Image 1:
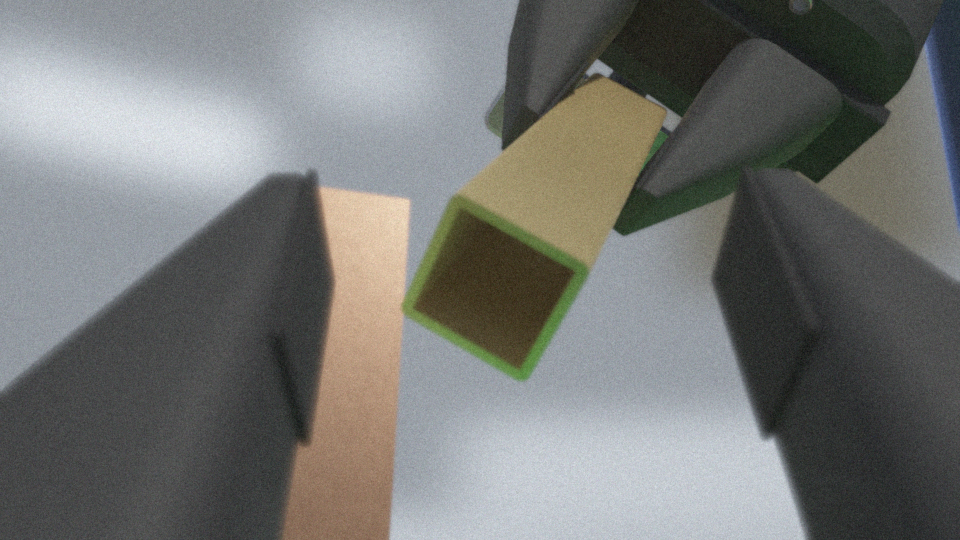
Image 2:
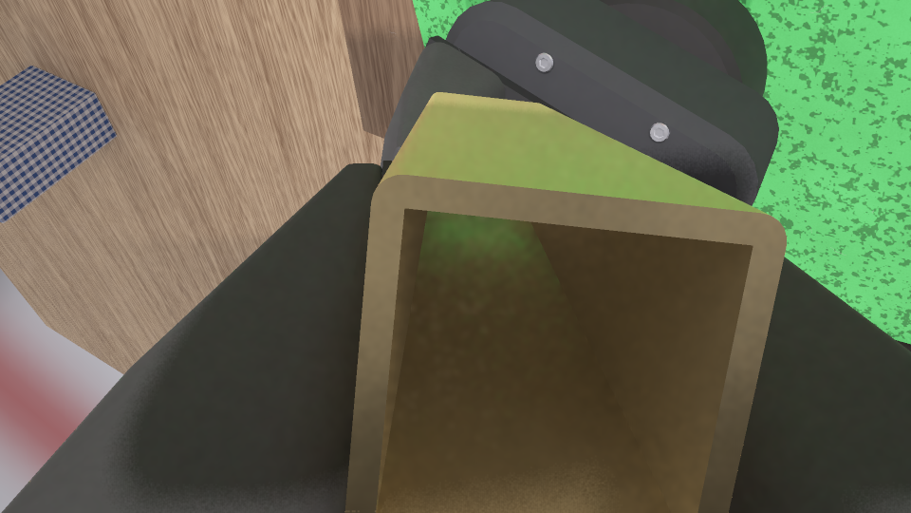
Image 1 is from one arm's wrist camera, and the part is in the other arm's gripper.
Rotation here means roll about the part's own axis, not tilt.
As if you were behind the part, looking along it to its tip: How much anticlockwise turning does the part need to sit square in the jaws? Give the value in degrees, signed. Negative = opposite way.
7
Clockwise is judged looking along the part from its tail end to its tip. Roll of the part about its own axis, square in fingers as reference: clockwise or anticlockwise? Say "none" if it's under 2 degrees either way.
Clockwise
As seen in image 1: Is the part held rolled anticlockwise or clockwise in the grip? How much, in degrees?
7 degrees anticlockwise
